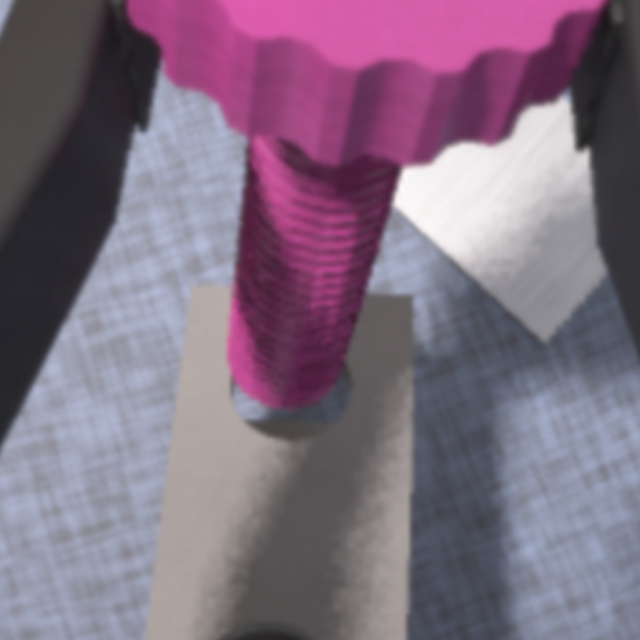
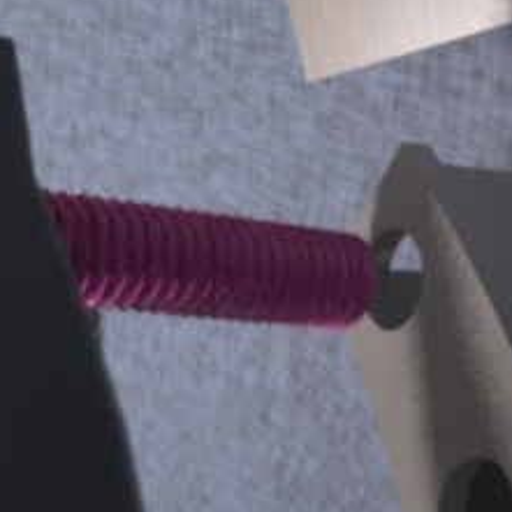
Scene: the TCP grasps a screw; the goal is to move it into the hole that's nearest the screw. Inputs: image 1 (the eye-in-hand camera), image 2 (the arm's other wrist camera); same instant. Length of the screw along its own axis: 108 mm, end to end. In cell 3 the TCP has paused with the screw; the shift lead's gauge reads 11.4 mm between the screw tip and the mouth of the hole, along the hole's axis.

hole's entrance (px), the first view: x=290, y=384
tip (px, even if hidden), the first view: x=284, y=357
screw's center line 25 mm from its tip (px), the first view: x=298, y=290
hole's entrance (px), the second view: x=390, y=279
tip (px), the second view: x=348, y=281
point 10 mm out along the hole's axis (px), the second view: x=355, y=278
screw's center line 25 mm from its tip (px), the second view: x=252, y=270
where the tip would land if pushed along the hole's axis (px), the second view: x=389, y=282
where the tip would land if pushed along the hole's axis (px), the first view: x=286, y=384
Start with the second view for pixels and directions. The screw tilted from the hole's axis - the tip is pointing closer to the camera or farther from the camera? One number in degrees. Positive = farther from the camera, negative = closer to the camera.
5
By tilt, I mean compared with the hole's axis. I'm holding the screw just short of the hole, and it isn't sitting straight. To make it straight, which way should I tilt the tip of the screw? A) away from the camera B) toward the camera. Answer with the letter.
B
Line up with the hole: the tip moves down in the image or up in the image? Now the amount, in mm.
0.6 mm up
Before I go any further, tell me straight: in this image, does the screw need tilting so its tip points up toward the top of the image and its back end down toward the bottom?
Yes
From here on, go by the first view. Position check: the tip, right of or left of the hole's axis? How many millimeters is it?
0.9 mm left
